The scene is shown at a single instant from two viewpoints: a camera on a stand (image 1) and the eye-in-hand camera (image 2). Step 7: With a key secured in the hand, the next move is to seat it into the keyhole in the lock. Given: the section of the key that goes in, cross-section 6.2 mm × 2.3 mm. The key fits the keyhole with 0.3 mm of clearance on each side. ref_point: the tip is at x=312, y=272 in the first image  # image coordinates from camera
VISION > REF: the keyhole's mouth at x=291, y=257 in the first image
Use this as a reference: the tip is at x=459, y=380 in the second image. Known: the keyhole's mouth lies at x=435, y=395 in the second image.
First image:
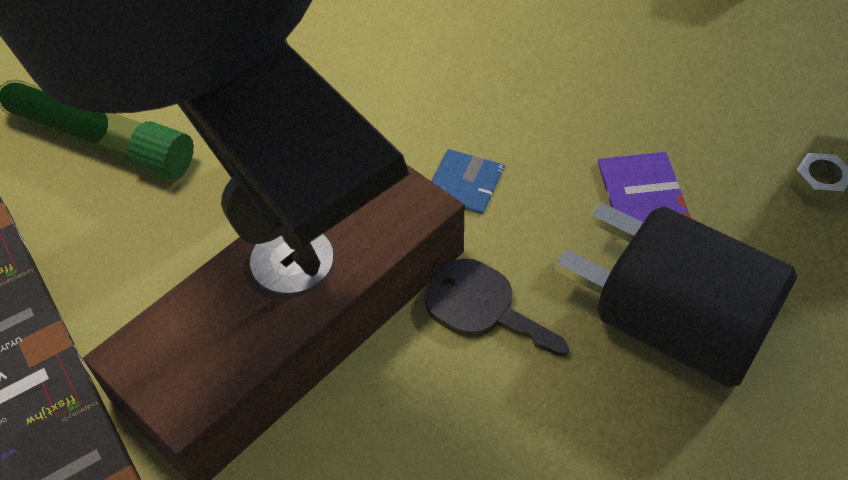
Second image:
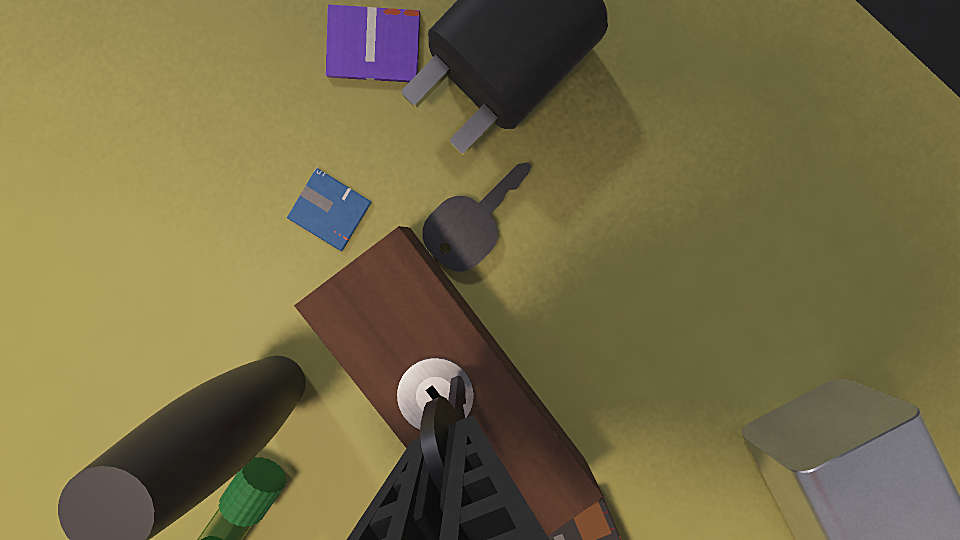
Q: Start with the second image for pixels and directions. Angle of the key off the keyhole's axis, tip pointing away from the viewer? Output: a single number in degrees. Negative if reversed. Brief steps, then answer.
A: If it were straight, the key would be seen about 19° from end-on
It's seen about 29° from end-on
Its tail end leans 29 - 19 = 10° away from the viewer, so its tip points toward the viewer
Answer: -10
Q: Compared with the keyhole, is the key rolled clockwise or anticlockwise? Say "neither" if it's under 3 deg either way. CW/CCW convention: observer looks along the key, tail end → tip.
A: Clockwise
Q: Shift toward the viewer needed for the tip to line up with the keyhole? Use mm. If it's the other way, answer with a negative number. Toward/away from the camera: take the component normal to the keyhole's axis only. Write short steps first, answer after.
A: The second image: tip at x=459, y=380, keyhole at x=435, y=395
The first image: tip at x=312, y=272, keyhole at x=291, y=257
Let g be the gap along the axis, d the offset away from the second image's camera, and s the offset to the right in the second image
s ≈ 6.6 mm
In the second image it looks -6.0 mm out along the axis: 0.36 g + 0.93 d - 0.06 s = -6.0
In the first image it looks -5.4 mm out along the axis: 0.6 g + 0.21 d - 0.77 s = -5.4
Solving: g = 1.8 mm, d = -6.7 mm
Answer: -6.7
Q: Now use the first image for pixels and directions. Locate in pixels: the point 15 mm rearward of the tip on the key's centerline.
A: x=296, y=242
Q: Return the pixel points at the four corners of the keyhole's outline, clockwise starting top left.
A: x=279, y=262, x=297, y=248, x=303, y=253, x=286, y=267
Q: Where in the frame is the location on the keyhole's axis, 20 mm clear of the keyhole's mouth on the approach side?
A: x=281, y=214
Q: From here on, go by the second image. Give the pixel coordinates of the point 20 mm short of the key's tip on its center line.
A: x=456, y=417
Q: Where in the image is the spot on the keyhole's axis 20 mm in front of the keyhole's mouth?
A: x=428, y=423
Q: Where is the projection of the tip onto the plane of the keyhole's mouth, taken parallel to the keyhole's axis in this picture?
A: x=459, y=378
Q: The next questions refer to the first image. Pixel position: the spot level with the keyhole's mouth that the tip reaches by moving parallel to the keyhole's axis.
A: x=313, y=276
